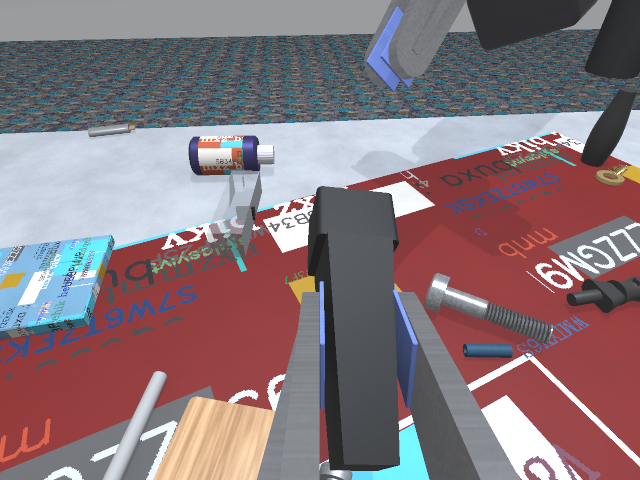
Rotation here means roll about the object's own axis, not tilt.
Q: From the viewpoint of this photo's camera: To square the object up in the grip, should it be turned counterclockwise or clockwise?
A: Counterclockwise

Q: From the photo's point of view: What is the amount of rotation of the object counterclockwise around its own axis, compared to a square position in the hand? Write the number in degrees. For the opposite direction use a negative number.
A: -9
